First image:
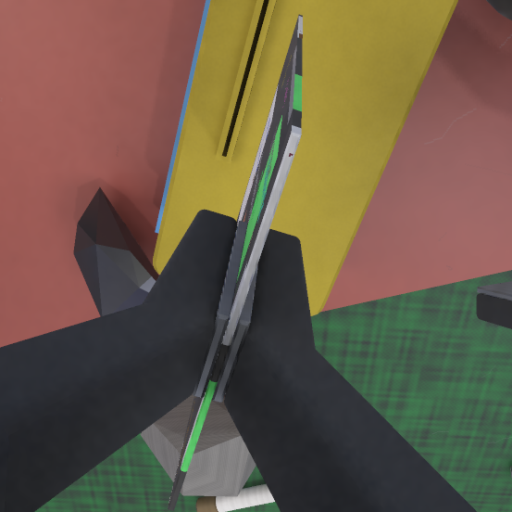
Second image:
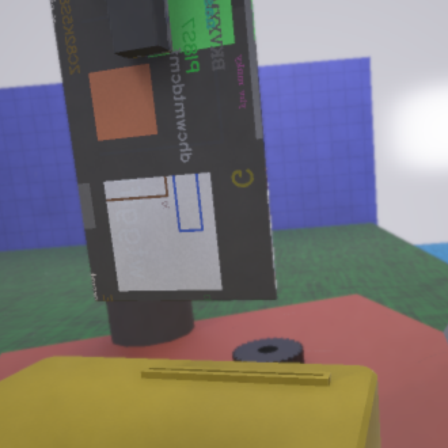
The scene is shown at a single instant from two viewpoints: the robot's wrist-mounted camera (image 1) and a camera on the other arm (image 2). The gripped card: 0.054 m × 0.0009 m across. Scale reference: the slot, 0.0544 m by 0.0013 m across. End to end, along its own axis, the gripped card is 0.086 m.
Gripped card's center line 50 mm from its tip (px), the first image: (247, 220)
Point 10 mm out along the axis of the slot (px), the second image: (228, 338)
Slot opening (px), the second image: (231, 371)
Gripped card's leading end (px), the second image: (181, 300)
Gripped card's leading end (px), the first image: (265, 130)
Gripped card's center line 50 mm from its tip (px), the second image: (158, 108)
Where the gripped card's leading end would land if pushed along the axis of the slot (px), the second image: (191, 383)
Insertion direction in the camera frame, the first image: [0.00, -0.53, 0.85]
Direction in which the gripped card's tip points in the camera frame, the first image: [0.00, -0.53, 0.85]
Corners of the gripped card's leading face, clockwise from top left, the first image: (296, 20), (300, 22), (239, 221), (236, 220)

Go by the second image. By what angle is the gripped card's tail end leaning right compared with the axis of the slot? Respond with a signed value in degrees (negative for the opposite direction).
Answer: 0.0

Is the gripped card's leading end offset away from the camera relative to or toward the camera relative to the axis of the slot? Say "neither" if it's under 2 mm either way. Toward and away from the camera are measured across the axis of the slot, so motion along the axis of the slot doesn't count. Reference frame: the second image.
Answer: Toward

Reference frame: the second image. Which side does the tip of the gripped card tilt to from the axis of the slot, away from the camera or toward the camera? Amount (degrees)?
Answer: 0.0 degrees
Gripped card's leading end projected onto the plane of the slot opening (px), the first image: (270, 105)
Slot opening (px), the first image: (249, 64)
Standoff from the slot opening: 23.9 mm
